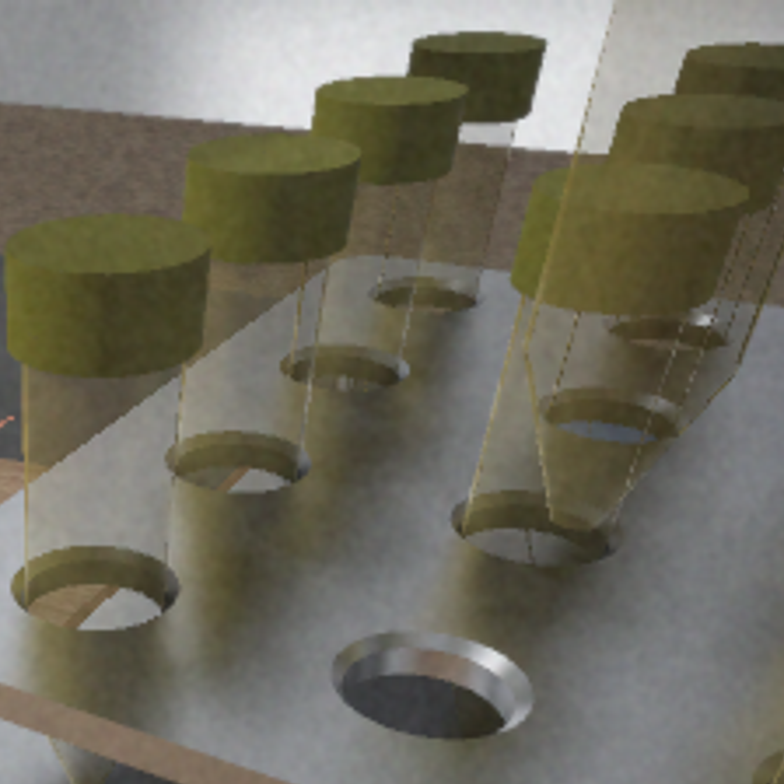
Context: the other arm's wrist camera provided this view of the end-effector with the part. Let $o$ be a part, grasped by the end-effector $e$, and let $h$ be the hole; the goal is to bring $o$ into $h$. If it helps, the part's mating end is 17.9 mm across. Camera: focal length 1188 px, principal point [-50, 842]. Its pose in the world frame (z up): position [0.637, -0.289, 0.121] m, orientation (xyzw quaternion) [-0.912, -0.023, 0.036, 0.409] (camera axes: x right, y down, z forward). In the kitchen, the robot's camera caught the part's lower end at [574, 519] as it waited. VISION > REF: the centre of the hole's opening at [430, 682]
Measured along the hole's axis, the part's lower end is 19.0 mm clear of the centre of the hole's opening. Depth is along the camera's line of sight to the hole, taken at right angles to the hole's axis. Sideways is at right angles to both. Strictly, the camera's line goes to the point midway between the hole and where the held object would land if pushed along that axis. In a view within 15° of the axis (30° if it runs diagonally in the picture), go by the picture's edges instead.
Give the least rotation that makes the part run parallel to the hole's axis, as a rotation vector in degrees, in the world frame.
[0, 0, 0]
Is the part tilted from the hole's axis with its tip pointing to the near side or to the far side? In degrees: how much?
0.0 deg
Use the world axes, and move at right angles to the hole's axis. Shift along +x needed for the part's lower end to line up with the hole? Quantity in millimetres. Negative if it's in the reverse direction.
-10.1
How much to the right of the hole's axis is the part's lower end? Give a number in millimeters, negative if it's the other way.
9.1
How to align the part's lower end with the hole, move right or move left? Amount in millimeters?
9.1 mm left
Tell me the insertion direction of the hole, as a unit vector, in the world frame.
[0.00, 0.00, -1.00]
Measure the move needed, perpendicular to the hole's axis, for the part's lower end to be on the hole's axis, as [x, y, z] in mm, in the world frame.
[-10.1, -0.7, 0.0]
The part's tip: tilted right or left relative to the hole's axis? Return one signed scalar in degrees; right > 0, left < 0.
0.0
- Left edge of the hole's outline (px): [345, 664]
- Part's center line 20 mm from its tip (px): [642, 311]
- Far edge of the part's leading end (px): [576, 510]
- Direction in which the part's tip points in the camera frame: [0.05, 0.75, 0.66]
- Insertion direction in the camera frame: [0.05, 0.75, 0.66]
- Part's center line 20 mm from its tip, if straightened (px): [642, 311]
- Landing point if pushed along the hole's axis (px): [522, 678]
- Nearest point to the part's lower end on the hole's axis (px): [471, 523]
